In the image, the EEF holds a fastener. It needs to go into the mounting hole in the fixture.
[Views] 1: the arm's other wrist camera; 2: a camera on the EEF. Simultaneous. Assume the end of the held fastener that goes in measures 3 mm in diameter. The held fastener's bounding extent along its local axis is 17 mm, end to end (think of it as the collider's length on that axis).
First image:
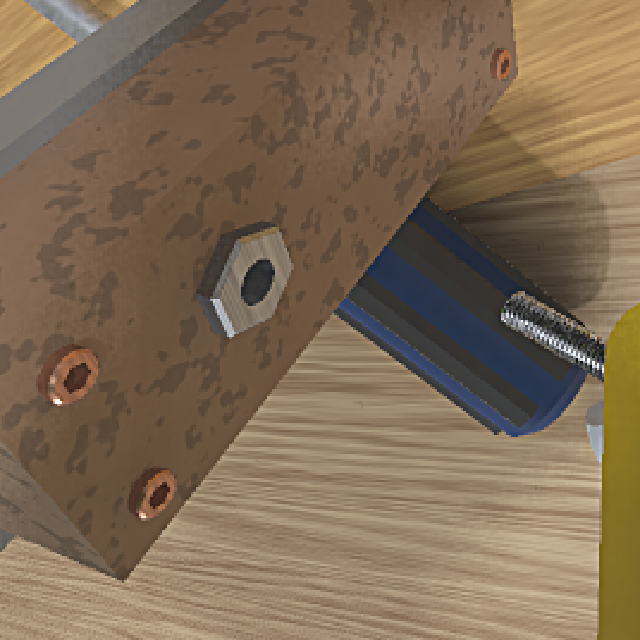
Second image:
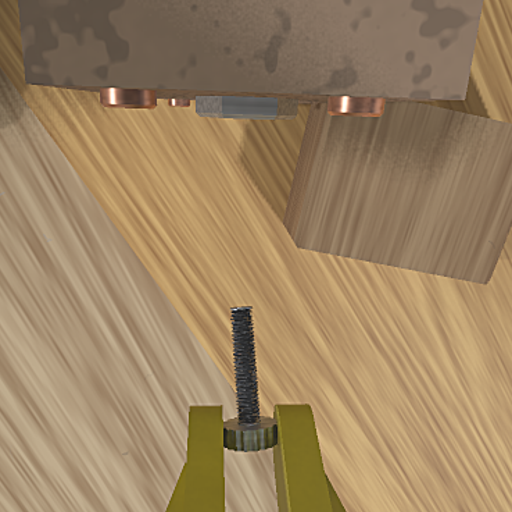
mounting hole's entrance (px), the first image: x=258, y=282
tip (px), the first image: x=513, y=307
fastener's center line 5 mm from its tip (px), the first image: x=558, y=333
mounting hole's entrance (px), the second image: x=246, y=118
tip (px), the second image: x=241, y=306
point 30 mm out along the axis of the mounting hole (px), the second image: x=234, y=382
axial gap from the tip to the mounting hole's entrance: 22.0 mm
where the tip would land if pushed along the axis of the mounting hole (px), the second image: x=250, y=117
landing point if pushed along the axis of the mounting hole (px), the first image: x=289, y=238

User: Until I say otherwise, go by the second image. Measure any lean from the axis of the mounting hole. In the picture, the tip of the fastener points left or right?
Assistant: left

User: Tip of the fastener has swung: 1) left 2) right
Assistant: 1

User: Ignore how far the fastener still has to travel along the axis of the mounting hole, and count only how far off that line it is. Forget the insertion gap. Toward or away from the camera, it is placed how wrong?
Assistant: Too far away from the camera

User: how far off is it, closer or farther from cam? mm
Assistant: farther, 4.8 mm

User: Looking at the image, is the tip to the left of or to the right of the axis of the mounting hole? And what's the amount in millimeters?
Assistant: right, 0.4 mm

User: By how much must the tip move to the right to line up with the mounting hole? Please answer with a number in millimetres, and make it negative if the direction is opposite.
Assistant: -0.4

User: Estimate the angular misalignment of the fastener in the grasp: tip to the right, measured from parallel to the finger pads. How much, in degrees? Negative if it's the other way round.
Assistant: -3

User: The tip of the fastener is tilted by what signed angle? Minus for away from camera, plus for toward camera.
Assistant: -17°

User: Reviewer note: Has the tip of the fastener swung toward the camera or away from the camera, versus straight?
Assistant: The tip has swung 17° away from the camera.

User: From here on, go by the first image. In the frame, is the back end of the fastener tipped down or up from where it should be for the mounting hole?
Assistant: down
